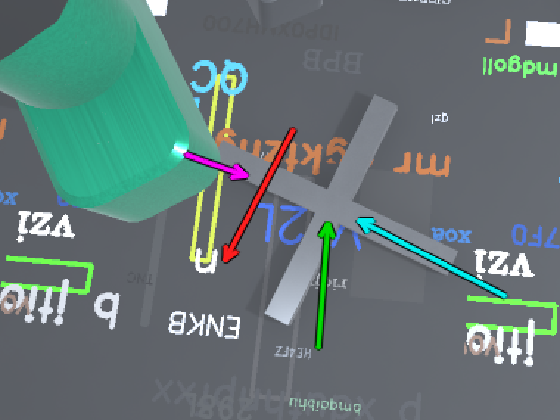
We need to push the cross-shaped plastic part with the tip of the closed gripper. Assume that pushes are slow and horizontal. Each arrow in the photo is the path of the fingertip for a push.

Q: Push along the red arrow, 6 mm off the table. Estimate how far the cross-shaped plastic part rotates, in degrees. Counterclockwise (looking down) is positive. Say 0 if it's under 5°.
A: 44
